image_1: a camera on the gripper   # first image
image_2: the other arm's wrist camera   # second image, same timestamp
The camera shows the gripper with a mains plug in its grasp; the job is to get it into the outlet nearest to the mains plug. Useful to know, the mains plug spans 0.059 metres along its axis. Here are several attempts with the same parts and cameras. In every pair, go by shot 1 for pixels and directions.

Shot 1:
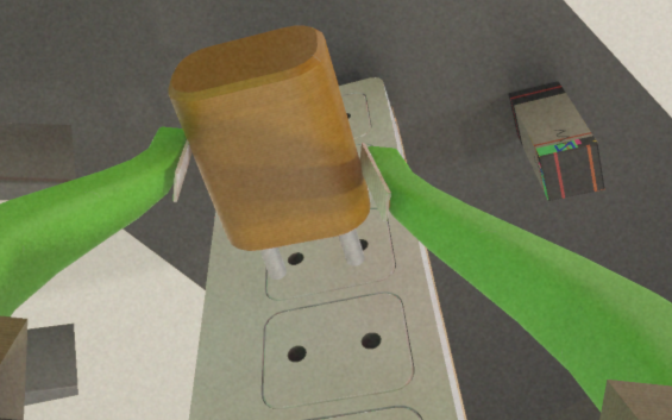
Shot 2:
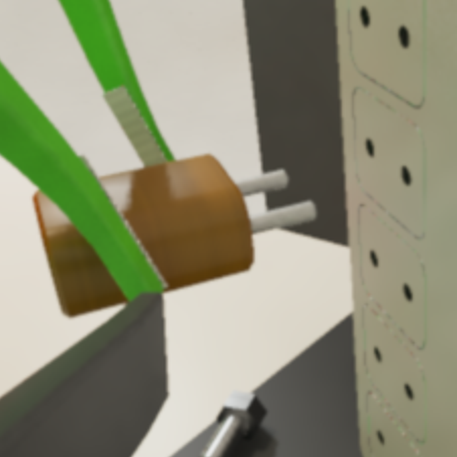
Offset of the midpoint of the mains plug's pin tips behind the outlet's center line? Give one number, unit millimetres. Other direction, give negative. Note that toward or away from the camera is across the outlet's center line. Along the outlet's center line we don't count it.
+3.3
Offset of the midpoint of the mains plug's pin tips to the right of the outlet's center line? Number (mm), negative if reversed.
+3.5
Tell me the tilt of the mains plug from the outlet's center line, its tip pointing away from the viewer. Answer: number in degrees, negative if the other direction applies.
0
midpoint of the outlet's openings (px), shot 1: [333, 347]
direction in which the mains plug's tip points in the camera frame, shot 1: [0.31, 0.85, 0.43]

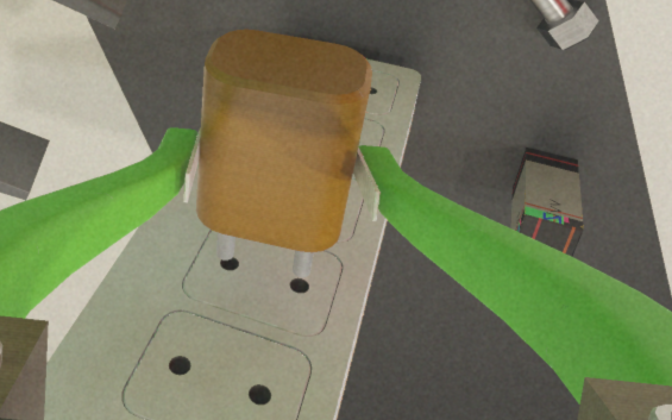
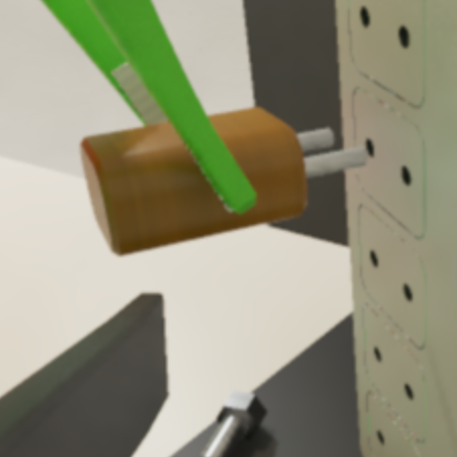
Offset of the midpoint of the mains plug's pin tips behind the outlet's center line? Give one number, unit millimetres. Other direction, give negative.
-6.3
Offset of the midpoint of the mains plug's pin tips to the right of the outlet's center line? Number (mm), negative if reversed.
-0.7
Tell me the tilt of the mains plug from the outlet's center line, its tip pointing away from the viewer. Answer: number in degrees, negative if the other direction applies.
+2
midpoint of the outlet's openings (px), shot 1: [264, 274]
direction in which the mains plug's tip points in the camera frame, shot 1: [-0.06, 0.84, 0.54]

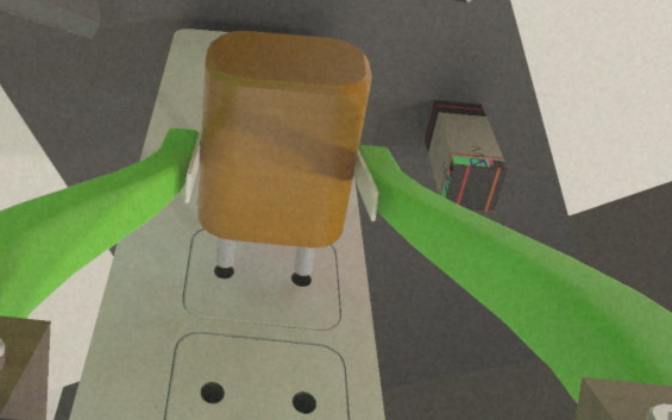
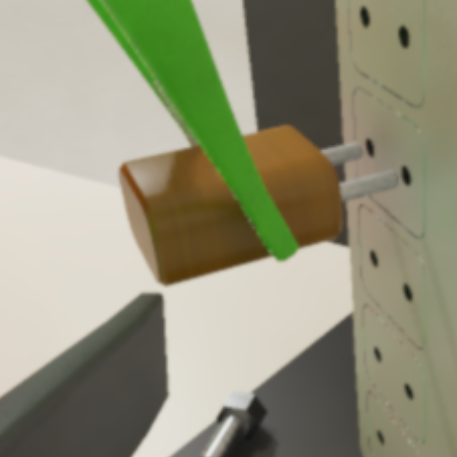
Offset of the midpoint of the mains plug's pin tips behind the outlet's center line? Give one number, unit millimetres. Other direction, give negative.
0.0
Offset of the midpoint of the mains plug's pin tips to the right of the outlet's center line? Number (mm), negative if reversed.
0.0
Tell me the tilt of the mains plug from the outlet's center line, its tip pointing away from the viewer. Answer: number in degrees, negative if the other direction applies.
0
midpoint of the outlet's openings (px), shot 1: [262, 275]
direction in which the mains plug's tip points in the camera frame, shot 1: [-0.05, 0.86, 0.51]

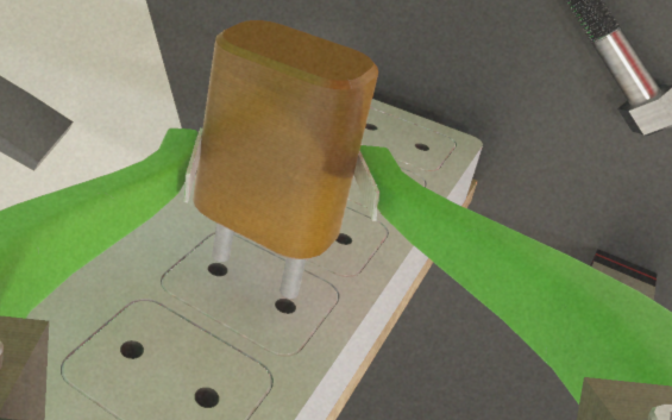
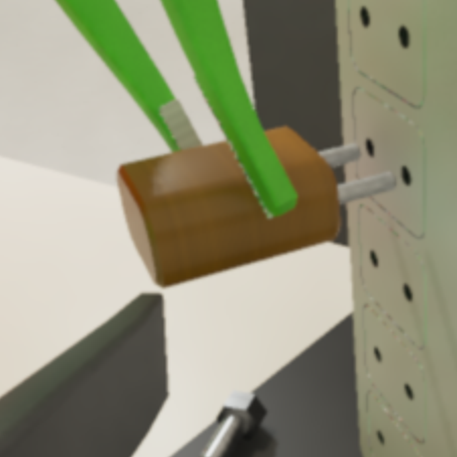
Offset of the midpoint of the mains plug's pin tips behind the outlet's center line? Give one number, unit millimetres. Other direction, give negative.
+0.3
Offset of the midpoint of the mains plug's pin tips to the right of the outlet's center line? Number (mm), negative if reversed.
+0.1
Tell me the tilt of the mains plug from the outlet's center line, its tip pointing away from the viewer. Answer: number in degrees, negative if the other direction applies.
0
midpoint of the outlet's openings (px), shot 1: [250, 287]
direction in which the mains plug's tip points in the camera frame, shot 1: [-0.13, 0.91, 0.40]
